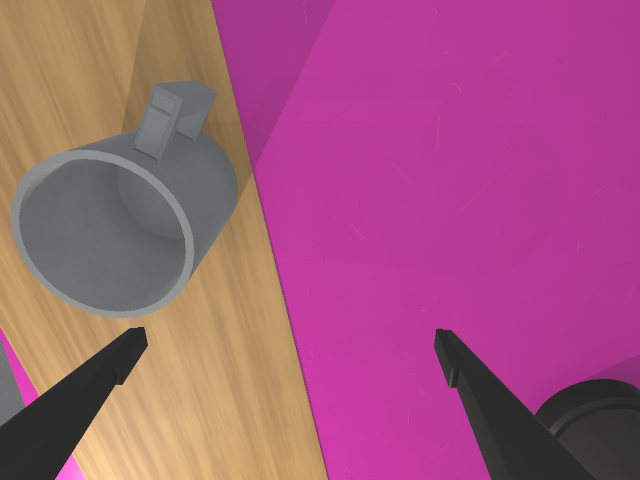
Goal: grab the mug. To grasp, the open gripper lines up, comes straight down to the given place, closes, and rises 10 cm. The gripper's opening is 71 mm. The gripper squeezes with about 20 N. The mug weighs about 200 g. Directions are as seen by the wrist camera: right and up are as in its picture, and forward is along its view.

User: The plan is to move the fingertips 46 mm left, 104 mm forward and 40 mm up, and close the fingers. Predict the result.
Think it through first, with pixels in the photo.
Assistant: Open fingertips: (141, 207) and (283, 206)
Their height above the table: 48 mm
Way in: clear.
The fingers overlap it by 40 mm from their tips.
Width at the pads: 3 mm
Once gripped, the pads press on it about 5° from head-on.
Weight: about 200 g
Center of mass: (155, 194), 33 mm horizontally from the middle of where it's gripped
The pads can hold that.
Answer: It's held firmly, and lifts cleanly.
